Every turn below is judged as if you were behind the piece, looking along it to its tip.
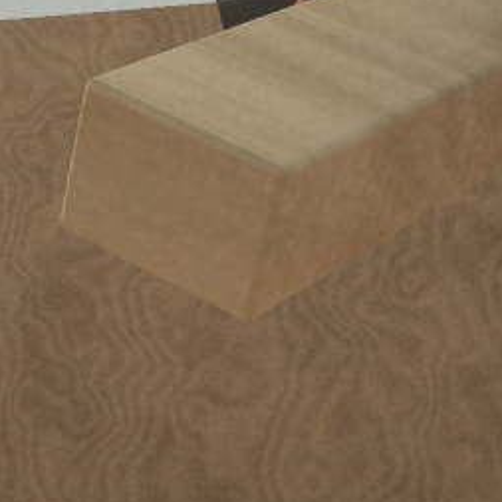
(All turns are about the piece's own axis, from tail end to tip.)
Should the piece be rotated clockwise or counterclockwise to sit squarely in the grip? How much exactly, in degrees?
28 degrees clockwise
